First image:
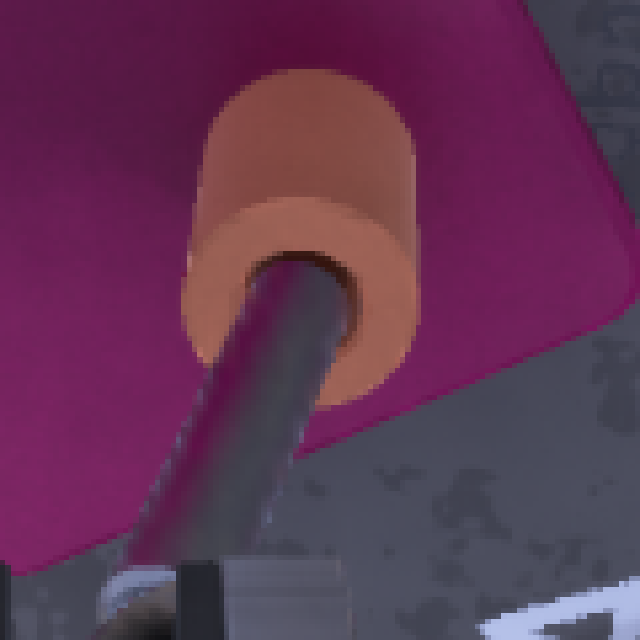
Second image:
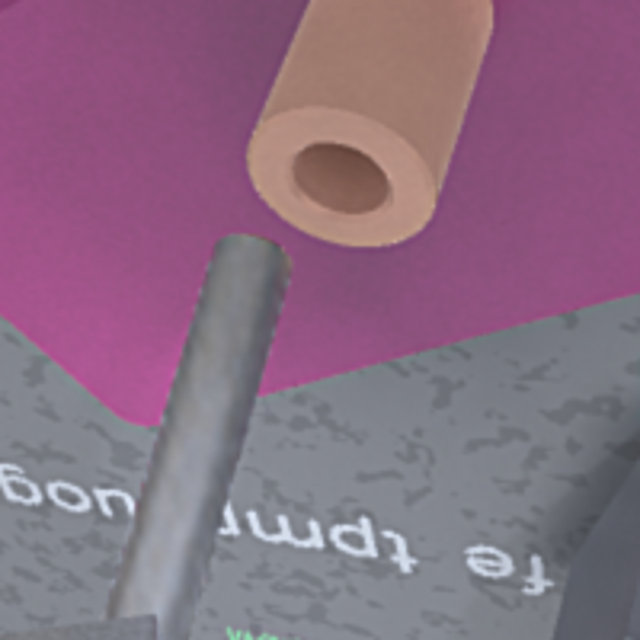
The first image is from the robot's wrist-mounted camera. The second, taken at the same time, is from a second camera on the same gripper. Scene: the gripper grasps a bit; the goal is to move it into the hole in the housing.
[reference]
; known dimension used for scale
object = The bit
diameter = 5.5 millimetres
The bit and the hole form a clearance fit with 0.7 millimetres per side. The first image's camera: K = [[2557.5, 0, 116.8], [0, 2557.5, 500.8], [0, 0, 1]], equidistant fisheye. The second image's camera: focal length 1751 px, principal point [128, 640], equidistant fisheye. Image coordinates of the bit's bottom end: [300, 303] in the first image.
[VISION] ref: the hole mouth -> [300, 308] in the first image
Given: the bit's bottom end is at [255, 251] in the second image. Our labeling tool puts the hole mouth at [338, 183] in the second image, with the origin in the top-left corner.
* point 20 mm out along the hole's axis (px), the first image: [288, 492]
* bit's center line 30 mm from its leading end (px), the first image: [160, 615]
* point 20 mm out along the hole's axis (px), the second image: [253, 409]
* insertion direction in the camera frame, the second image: [0.33, -0.84, 0.42]
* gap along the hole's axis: 7.0 mm
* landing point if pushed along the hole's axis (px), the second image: [284, 178]
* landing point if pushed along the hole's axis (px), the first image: [304, 246]

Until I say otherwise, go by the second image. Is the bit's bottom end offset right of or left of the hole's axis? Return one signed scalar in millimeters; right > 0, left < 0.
-3.6

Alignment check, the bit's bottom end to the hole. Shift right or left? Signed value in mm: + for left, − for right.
-3.6

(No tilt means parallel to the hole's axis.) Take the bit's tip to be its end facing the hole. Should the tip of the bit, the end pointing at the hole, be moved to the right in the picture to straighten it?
Yes

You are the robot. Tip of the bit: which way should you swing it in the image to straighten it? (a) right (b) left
a

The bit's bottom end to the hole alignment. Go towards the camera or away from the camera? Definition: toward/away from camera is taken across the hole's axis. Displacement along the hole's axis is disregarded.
towards

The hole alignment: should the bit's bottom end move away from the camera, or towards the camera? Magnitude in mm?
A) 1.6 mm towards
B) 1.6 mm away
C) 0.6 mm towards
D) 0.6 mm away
A

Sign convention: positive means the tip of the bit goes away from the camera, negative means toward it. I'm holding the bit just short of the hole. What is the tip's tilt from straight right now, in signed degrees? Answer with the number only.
-9

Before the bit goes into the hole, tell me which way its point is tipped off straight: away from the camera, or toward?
Toward
